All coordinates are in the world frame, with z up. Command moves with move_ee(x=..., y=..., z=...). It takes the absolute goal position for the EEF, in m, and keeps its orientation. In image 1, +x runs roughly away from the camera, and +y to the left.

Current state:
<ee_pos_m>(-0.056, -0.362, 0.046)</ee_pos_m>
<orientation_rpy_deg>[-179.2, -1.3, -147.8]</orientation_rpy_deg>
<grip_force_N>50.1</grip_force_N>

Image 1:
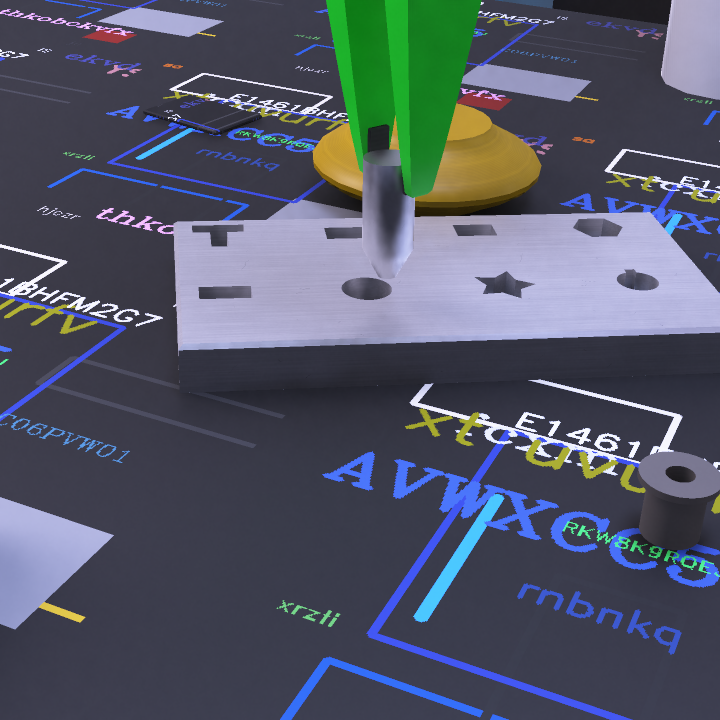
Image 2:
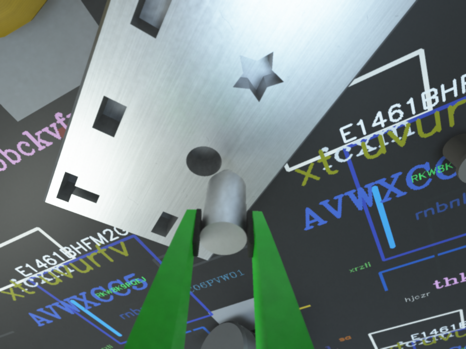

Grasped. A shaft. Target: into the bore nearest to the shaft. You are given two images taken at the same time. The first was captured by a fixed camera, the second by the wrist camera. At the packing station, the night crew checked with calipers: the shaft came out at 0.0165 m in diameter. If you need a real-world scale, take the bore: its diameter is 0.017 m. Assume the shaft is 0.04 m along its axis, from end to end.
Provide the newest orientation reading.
[-179.2, -1.3, -147.8]
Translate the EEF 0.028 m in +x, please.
move_ee(x=-0.028, y=-0.362, z=0.046)
